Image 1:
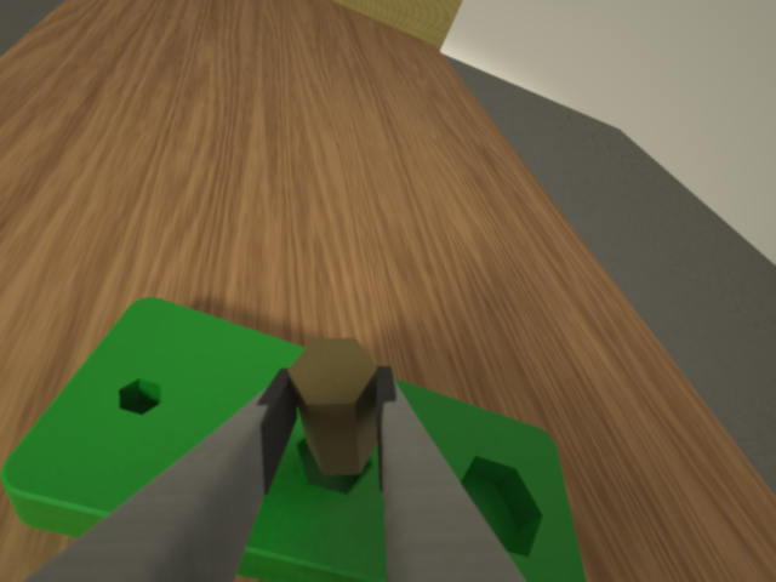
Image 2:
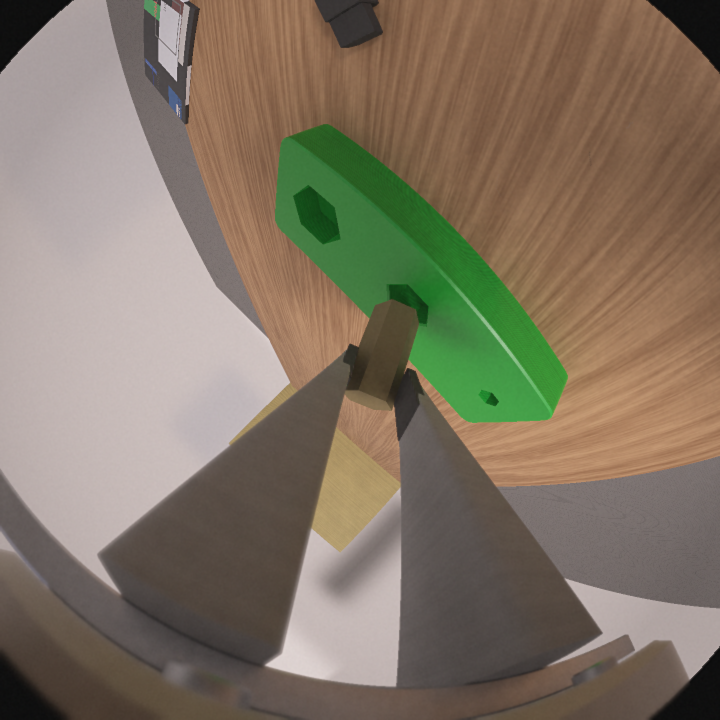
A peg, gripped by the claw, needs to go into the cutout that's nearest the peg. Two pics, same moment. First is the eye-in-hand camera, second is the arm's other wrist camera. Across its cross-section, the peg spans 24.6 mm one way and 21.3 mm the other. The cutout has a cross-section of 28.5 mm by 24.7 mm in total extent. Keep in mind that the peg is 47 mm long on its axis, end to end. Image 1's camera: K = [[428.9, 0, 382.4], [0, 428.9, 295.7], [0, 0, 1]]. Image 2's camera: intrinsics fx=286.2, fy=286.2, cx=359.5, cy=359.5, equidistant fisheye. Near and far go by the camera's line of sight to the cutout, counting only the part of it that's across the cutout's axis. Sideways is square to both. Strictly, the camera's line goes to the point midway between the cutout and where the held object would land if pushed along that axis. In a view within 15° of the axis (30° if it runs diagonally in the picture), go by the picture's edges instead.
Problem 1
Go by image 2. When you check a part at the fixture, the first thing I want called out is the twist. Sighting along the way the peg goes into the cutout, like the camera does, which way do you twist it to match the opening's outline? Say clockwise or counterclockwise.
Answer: clockwise
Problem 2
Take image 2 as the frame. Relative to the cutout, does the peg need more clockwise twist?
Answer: Yes.
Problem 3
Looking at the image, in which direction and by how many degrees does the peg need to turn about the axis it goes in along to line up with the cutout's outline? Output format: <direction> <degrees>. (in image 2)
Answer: clockwise 9
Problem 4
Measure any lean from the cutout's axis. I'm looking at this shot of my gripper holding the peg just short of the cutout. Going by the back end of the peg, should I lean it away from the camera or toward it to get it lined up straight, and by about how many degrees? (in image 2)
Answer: Away from the camera, 5°
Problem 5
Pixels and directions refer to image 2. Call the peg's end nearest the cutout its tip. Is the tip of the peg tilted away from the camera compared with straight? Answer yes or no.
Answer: yes
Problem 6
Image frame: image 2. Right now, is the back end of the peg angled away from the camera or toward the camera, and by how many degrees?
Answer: Toward the camera, 5 degrees
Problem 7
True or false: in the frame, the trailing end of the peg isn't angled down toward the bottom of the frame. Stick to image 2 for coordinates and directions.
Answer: False
